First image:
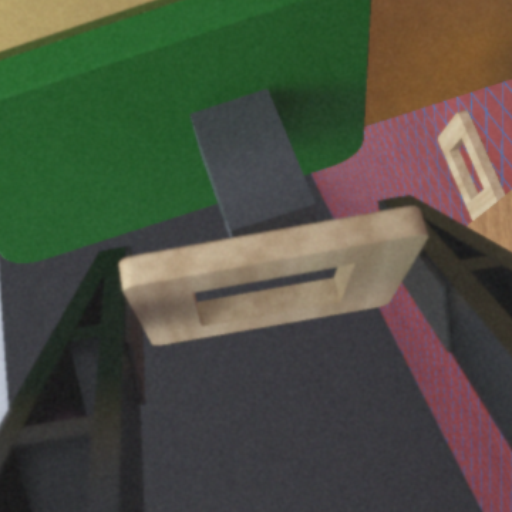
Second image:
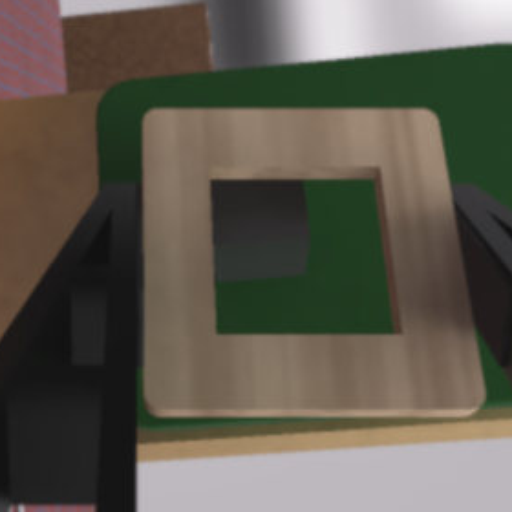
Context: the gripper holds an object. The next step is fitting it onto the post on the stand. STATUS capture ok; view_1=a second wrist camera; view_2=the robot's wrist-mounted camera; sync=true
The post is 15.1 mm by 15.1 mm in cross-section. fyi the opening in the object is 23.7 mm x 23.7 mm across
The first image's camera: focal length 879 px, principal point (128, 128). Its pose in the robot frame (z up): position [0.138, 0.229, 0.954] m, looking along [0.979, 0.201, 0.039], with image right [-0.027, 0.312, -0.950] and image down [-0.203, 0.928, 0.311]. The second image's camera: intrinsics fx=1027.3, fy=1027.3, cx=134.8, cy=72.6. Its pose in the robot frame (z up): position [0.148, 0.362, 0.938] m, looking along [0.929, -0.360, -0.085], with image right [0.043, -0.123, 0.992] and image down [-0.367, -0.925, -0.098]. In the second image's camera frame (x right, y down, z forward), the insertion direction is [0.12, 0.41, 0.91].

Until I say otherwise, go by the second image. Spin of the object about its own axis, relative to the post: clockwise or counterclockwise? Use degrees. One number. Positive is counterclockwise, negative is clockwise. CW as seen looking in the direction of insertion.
-2.7

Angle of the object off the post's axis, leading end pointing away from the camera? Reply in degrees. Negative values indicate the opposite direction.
-7.5

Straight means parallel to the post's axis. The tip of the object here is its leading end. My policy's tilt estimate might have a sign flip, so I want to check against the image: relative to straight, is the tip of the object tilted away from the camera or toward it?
The tip is tilted toward the camera.

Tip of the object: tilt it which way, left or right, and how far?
6.2° to the right

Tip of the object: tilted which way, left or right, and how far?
6.2° to the left

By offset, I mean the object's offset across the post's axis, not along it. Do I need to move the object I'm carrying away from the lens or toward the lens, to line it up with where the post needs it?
I need to move it away from the lens.

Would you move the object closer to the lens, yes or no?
No

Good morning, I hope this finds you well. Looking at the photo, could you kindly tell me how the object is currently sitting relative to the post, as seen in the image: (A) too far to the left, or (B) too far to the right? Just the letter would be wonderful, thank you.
B

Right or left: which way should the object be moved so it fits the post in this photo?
left
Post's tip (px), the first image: (275, 235)
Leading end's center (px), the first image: (266, 271)
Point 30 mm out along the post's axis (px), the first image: (338, 399)
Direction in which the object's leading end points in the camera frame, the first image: [-0.14, -0.89, 0.43]
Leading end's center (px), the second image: (297, 258)
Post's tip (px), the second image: (254, 192)
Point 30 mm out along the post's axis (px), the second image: (251, 119)
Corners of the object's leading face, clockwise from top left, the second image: (142, 122), (429, 122), (478, 417), (143, 417)
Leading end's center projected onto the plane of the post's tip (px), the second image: (295, 277)
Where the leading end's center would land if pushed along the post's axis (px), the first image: (243, 211)

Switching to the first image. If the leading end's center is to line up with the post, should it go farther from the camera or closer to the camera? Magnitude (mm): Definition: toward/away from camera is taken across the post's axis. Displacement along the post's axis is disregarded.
14 mm farther
